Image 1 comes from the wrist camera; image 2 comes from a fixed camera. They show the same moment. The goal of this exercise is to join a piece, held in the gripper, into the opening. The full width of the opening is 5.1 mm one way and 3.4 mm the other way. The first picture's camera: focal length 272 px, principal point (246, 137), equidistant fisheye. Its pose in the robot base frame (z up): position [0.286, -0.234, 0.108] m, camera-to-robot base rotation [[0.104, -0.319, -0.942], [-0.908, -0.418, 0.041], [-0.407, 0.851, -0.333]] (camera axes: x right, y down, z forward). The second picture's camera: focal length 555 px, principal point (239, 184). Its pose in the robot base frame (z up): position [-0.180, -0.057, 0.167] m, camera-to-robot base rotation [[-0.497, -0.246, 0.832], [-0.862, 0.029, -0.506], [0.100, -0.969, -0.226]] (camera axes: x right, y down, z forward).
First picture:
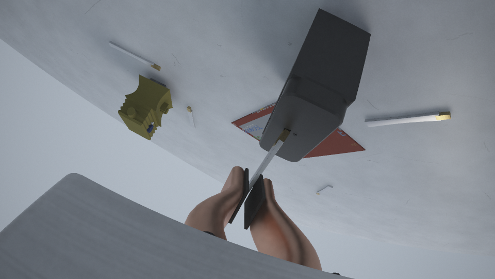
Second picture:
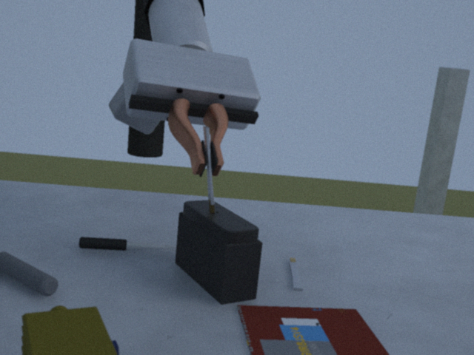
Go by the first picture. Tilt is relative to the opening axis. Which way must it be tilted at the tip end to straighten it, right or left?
left
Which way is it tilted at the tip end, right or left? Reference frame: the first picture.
right
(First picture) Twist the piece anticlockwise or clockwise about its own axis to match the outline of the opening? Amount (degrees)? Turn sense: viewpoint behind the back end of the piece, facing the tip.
Unclear from this view: probably between 11° clockwise and 40° anticlockwise. A closer look or another angle would help.
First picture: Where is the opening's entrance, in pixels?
(286, 130)
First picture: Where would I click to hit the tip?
(286, 131)
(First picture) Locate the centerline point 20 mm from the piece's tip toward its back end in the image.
(264, 163)
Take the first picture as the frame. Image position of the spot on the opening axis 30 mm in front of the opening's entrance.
(263, 186)
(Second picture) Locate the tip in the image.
(212, 212)
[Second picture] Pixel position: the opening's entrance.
(212, 212)
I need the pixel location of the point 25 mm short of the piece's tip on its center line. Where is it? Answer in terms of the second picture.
(209, 179)
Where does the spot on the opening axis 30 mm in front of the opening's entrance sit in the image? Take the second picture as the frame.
(215, 173)
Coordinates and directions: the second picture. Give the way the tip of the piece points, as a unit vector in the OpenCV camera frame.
[0.05, 0.95, 0.31]
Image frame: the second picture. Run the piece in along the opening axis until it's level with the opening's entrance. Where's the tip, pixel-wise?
(212, 212)
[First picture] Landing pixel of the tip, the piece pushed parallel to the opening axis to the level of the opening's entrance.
(286, 130)
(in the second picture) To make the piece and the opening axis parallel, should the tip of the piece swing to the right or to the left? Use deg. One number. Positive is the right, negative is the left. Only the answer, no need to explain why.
-9
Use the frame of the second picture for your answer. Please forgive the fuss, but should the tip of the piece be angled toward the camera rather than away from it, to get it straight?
Yes
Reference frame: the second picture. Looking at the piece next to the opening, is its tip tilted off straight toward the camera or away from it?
Its tip is tilted off away from the camera.
